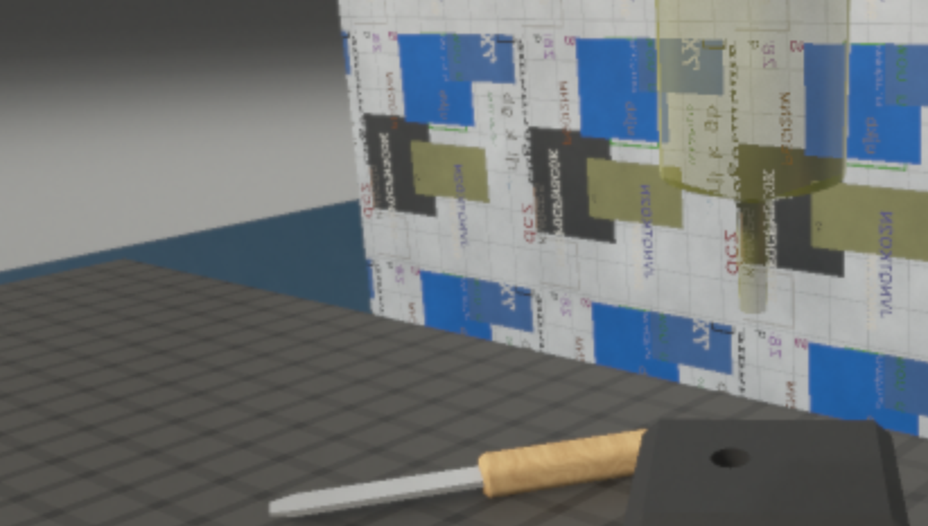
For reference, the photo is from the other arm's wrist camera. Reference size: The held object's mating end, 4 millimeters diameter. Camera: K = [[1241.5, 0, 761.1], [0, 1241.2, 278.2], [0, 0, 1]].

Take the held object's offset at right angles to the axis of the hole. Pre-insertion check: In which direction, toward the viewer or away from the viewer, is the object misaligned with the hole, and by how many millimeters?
Away from the viewer, 7 mm
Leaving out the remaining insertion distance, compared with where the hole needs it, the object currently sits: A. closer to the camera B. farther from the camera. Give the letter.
B
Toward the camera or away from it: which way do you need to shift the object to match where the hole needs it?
Toward
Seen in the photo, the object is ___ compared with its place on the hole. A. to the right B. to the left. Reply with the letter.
A
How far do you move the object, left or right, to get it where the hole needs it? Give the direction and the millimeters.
3 mm left
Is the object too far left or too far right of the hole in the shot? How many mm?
Right, 3 mm
